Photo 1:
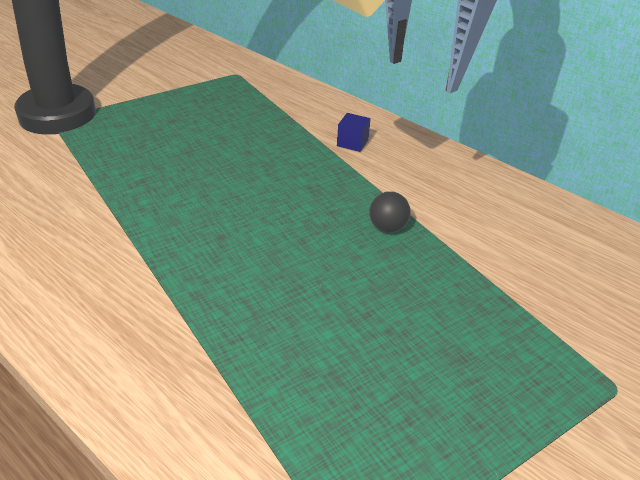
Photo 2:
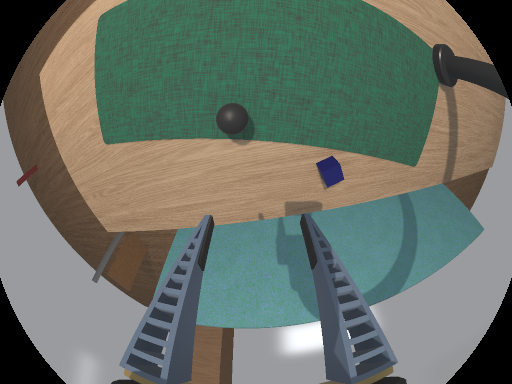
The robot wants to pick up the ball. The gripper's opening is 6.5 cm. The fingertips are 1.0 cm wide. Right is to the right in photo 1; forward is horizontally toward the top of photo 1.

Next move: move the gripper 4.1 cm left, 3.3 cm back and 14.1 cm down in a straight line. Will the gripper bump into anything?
Yes.
